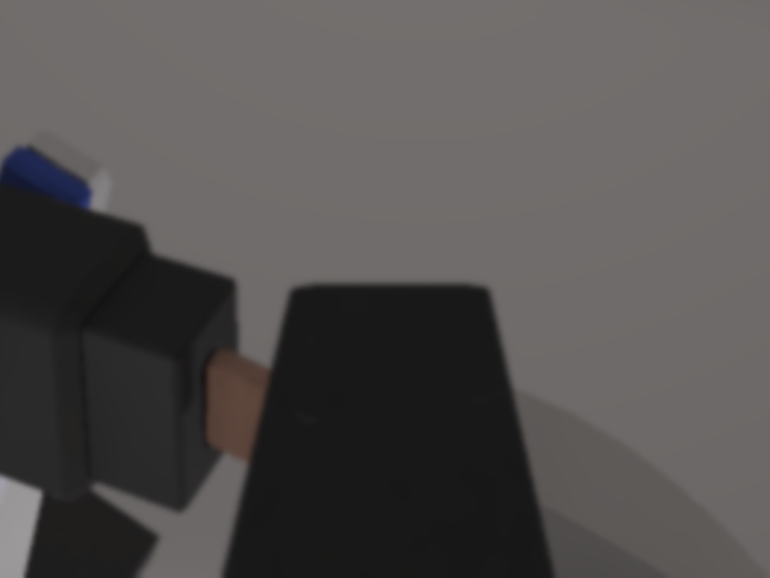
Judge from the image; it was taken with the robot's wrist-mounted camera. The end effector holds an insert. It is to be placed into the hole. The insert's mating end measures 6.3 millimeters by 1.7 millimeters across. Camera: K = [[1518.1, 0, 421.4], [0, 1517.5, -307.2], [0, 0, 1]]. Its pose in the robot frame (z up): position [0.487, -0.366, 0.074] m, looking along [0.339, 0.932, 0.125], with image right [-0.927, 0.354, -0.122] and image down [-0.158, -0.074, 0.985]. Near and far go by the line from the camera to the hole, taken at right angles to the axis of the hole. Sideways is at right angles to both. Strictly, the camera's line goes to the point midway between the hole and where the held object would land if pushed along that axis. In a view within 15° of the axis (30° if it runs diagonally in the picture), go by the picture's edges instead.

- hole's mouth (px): (212, 395)
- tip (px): (215, 395)
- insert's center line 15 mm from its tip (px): (428, 498)
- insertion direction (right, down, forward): [-0.93, -0.14, 0.34]
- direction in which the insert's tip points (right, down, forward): [-0.87, -0.17, 0.47]
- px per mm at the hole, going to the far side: 5.8
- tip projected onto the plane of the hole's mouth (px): (195, 388)
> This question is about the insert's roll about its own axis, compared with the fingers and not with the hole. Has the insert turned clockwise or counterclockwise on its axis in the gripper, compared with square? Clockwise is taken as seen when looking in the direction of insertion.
clockwise
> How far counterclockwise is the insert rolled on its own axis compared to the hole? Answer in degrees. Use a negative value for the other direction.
-4.1
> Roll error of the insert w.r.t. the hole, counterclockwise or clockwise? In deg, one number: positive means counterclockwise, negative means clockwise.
-4.1
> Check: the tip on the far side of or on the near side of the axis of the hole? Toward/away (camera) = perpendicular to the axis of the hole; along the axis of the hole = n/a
near side
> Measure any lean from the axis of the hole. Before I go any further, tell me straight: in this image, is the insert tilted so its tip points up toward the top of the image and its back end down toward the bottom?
Yes
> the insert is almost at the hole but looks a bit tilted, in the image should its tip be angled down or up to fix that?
its tip should be angled down.
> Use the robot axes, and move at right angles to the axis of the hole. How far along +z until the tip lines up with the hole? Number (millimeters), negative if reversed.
+1.8
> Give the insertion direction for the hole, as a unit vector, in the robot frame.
[1.00, 0.00, 0.02]
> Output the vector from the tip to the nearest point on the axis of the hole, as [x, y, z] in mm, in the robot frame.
[0.0, 2.4, 1.8]
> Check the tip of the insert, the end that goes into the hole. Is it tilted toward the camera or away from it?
Away from it
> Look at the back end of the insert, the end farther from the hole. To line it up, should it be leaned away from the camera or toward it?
Away
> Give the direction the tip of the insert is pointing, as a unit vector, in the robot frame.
[0.99, 0.14, -0.01]
